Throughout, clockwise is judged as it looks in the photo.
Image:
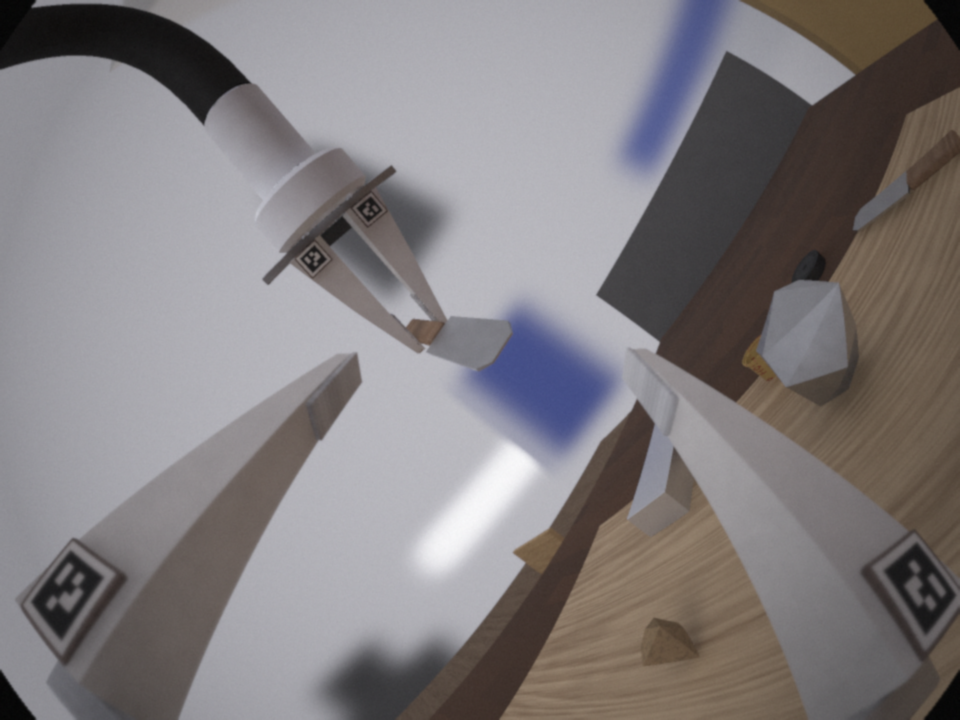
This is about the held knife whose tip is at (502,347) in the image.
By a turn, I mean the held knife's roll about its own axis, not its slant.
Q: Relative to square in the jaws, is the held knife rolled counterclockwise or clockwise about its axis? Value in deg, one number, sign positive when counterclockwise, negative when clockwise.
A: 9

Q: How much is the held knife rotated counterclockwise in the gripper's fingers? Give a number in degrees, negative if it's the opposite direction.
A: 9
